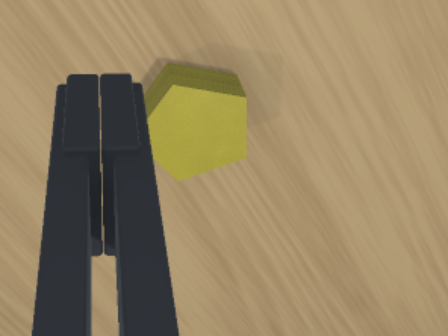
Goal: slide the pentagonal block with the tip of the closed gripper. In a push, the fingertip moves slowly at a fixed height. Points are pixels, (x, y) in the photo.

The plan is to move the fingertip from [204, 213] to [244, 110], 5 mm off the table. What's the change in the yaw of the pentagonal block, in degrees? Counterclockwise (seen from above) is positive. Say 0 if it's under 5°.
44
